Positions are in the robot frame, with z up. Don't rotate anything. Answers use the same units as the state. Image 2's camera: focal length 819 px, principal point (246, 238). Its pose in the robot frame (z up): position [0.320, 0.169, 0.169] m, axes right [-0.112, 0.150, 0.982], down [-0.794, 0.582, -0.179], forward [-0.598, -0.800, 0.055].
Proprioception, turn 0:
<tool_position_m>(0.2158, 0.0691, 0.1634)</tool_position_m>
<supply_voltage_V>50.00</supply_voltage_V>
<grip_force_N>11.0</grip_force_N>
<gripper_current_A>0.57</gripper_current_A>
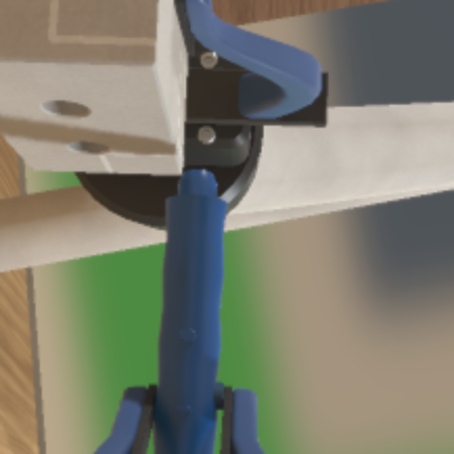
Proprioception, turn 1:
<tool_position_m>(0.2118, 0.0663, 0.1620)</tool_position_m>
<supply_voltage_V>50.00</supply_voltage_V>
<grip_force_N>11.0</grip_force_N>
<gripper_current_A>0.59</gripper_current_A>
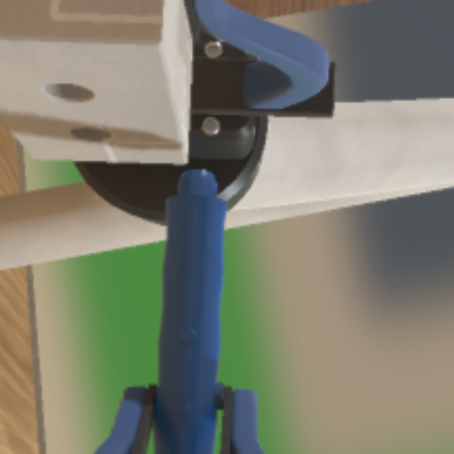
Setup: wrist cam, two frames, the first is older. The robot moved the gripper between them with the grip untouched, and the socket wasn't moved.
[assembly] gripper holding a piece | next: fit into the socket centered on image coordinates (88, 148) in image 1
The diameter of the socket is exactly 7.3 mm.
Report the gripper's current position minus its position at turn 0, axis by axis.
(-0.0040, -0.0028, -0.0014)
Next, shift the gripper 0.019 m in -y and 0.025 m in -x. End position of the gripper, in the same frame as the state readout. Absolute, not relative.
(0.1868, 0.0473, 0.1620)
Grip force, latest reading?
11.0 N
